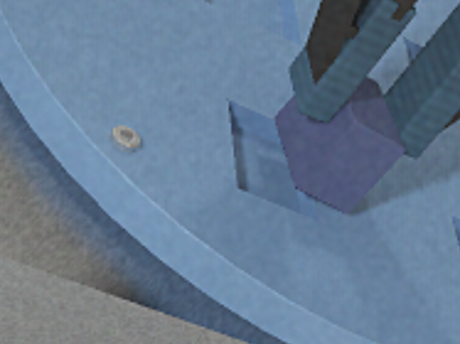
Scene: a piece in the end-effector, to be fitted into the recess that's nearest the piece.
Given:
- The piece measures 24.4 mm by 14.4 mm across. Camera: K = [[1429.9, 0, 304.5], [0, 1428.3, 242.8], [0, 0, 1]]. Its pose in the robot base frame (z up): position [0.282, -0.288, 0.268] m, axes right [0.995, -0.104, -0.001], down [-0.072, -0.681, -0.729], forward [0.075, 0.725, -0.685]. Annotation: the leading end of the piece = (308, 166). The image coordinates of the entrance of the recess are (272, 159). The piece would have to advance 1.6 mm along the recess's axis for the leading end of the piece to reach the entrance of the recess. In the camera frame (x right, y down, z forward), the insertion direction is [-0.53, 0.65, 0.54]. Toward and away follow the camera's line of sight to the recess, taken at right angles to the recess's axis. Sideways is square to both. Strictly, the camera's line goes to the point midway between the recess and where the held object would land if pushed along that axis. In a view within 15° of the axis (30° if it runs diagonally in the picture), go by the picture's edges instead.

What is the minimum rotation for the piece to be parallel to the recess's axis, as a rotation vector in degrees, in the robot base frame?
[4, -6, -2]
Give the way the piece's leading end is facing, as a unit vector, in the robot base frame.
[-0.62, -0.07, -0.78]
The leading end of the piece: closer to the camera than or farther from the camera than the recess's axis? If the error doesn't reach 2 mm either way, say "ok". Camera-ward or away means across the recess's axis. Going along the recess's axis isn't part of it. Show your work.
Leading end at (308, 166), recess at (272, 159)
Gap along the axis ≈ 1.6 mm
Pushed straight in, it lands at (304, 171)
Its miss has a component of 9.9 px farther from the camera
Scale that way ≈ 2.36 px/mm
Offset = 9.9 / 2.36 = 4.2 mm
Answer: farther
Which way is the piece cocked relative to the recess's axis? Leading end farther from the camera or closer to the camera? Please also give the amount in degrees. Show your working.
If it were straight, the piece would be seen about 60° from end-on
It's seen about 67° from end-on
Its back end leans 67 - 60 = 7° farther from the camera, so its leading end points closer to the camera
Answer: 7° closer
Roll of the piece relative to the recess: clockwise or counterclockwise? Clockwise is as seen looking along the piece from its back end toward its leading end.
counterclockwise
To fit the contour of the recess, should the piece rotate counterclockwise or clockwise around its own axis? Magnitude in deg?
4° clockwise
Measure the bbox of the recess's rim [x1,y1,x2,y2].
[228, 99, 318, 221]
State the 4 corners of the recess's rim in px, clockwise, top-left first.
(228, 99), (303, 132), (318, 221), (237, 188)
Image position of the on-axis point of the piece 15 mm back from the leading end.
(352, 117)
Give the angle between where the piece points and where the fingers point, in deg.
8
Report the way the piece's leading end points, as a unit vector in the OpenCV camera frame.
[-0.61, 0.66, 0.43]
